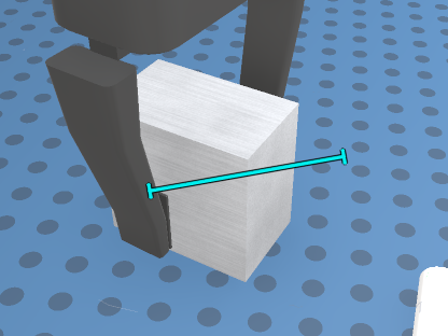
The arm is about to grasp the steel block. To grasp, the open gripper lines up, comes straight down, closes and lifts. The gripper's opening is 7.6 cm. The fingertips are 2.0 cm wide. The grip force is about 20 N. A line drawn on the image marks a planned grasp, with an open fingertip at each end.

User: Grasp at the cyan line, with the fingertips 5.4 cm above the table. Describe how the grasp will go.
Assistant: It slips out as the fingers close.
